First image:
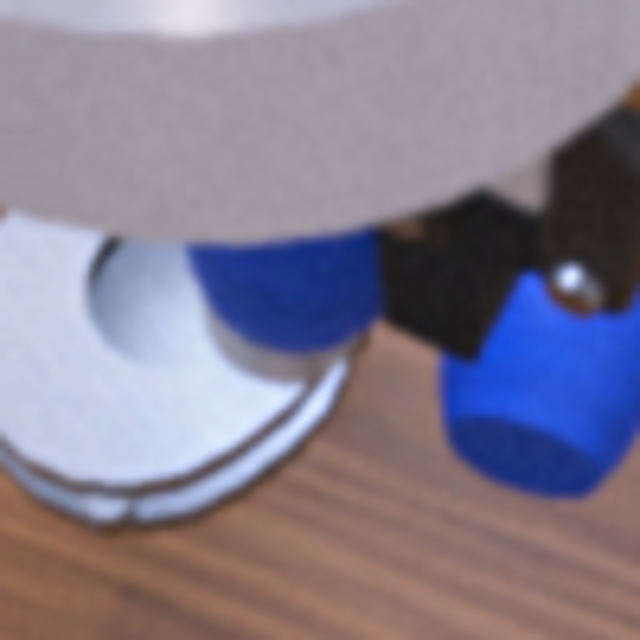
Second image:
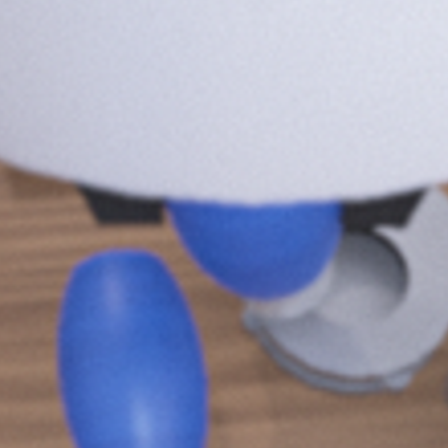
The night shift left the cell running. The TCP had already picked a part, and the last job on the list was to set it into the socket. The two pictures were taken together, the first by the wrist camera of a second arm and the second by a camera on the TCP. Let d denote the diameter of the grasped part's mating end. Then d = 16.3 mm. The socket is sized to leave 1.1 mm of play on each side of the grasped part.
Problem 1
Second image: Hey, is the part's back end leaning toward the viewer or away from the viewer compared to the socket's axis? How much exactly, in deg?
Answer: 2 degrees toward
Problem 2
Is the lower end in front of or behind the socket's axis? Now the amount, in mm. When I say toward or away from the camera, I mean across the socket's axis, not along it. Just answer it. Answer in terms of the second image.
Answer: 3.4 mm in front
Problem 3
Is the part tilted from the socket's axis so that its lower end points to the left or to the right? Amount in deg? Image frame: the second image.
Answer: 10 degrees right
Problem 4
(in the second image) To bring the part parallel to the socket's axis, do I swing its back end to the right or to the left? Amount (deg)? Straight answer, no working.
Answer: 10 degrees right
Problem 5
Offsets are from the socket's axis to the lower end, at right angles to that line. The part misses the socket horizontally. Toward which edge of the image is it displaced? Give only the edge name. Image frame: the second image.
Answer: left
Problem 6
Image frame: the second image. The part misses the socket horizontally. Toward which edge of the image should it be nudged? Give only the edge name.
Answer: right
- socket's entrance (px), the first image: [177, 284]
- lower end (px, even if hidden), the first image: [283, 309]
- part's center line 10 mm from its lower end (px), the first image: [292, 267]
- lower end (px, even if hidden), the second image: [282, 272]
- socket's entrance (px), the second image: [353, 274]
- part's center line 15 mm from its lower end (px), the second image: [267, 232]
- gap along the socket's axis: 3.1 mm
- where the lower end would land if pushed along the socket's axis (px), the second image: [281, 280]
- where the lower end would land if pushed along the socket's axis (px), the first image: [285, 323]
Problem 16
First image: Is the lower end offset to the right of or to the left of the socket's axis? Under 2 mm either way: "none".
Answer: right
